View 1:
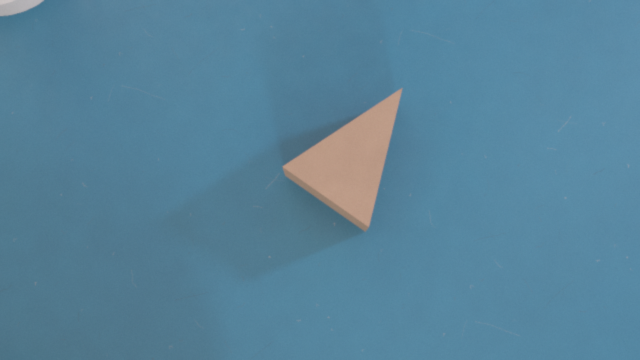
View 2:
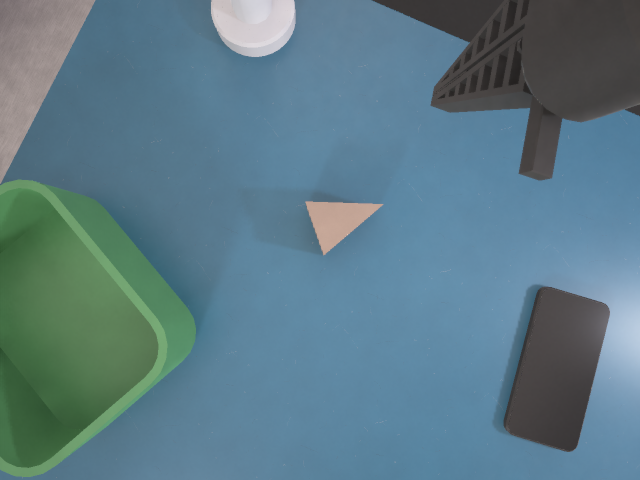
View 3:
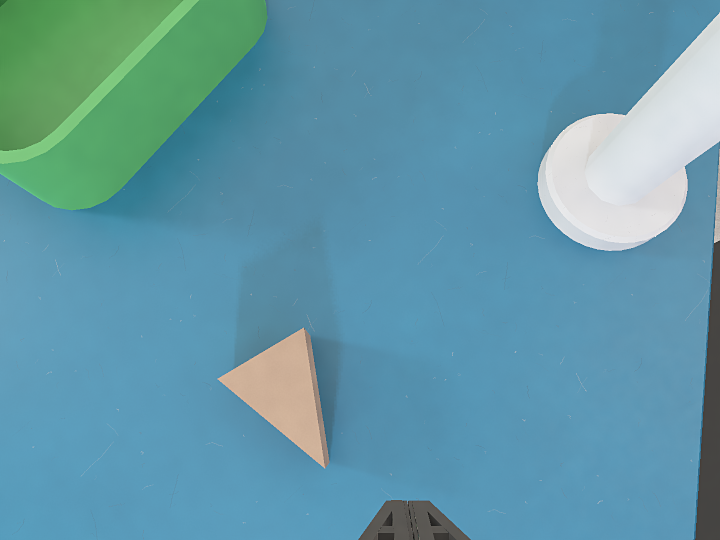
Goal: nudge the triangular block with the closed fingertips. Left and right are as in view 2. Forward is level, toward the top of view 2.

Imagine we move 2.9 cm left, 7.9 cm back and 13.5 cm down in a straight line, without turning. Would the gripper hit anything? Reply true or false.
false
